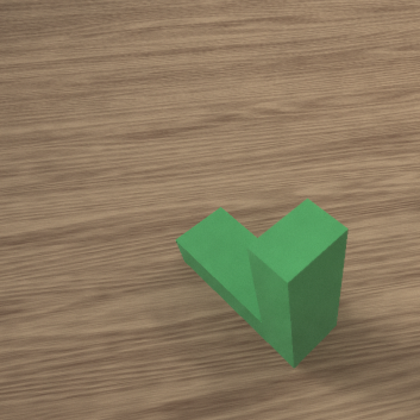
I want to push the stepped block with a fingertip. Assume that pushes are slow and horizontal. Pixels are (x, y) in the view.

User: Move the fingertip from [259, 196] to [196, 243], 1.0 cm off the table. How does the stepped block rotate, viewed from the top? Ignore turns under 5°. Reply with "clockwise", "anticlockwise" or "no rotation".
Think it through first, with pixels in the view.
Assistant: In the view, it goes mostly left.
The center of mass is at [271, 282]. Projected to the push's height, it's at [273, 297].
The push's line passes above the center of mass.
Pushing left, above the center of mass, turns it counterclockwise.
Answer: anticlockwise
